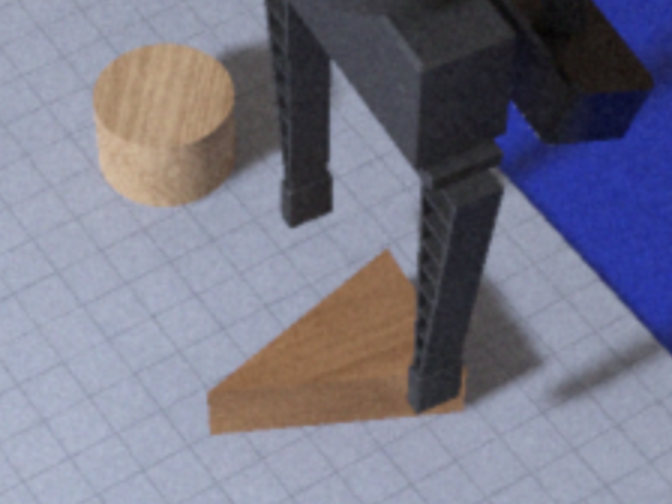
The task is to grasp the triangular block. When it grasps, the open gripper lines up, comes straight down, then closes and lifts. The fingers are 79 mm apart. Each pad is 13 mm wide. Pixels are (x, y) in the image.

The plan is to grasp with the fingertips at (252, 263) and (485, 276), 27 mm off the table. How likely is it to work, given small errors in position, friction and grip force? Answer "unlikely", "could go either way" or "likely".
unlikely
